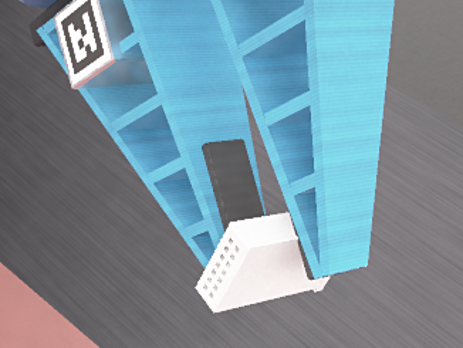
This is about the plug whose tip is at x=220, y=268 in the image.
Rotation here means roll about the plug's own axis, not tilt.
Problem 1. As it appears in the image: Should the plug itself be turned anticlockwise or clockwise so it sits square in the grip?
Clockwise
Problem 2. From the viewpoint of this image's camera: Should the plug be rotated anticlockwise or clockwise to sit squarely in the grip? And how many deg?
32° clockwise
